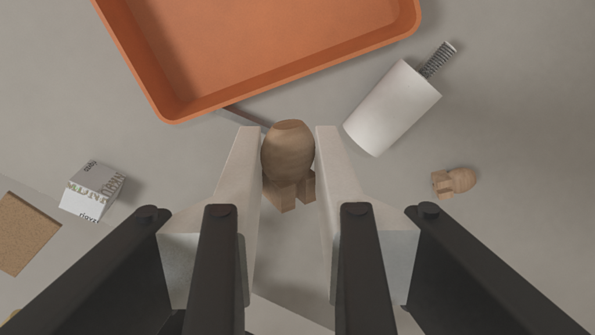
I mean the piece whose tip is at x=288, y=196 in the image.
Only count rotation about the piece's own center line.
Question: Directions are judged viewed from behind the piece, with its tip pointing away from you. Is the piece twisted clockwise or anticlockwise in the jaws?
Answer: anticlockwise
